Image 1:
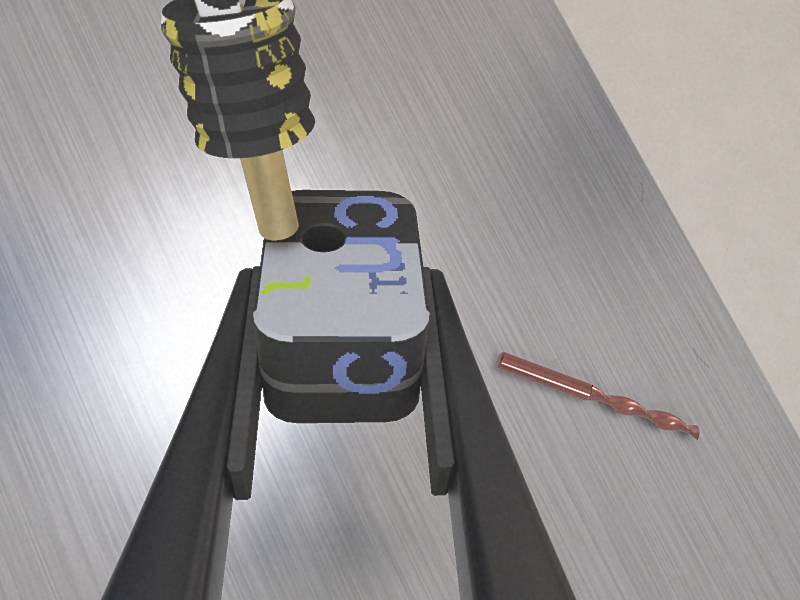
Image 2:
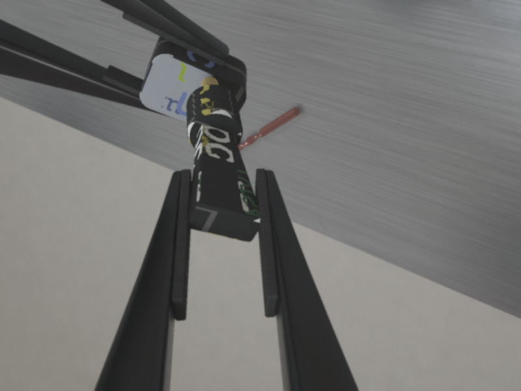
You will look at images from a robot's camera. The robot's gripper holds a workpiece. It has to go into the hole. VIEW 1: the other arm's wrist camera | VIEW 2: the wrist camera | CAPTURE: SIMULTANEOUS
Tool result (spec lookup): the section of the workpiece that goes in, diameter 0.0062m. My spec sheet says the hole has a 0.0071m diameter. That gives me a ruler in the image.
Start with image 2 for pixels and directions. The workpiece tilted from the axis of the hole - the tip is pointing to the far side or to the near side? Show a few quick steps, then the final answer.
If it were straight, the workpiece would be seen about 33° from end-on
It's seen about 27° from end-on
Its tail end leans 33 - 27 = 6° to the near side, so its tip points to the far side
Answer: far side
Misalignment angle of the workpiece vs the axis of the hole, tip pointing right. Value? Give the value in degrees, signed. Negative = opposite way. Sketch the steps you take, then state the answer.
Tip at x=209, y=84
50 mm back along its center line: x=219, y=167
If it were straight, that would be at x=198, y=181
The difference has a component of 18.4 px right
At about 3.58 px/mm, that's 18.4 / 3.58 = 5.1 mm
Its tail end leans asin(5.1 / 50) = 6° that way, so its tip points left
Answer: -6
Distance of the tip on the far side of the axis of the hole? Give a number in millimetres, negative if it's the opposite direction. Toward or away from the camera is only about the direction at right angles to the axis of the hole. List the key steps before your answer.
Image 2: tip at x=209, y=84, hole at x=206, y=96
Image 1: tip at x=279, y=229, hole at x=323, y=237
Let g be the gap along the axis, d the offset away from image 2's camera, and s the offset to the right in image 2
s ≈ 0.5 mm
In image 2 it looks -4.3 mm out along the axis: 0.56 g + 0.83 d = -4.3
In image 1 it looks 1.3 mm out along the axis: 0.79 g + 0.17 d + 0.59 s = 1.3
Solving: g = 2.8 mm, d = -7.1 mm
Answer: -7.1
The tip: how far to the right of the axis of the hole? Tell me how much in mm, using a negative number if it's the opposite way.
0.5
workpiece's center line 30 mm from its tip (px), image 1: x=233, y=35
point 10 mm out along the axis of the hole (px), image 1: x=322, y=184
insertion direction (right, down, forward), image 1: [-0.06, 0.73, 0.68]
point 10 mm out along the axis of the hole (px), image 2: x=205, y=111
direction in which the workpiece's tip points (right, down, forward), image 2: [-0.14, -0.65, 0.75]
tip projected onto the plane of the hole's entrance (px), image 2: x=210, y=80
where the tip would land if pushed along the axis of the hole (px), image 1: x=280, y=243
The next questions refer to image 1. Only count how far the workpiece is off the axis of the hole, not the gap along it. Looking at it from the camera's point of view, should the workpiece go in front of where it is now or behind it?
behind
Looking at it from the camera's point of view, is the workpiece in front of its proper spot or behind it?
front
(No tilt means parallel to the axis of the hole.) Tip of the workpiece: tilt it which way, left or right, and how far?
8° to the left
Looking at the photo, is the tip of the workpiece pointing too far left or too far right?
It's pointing too far right.
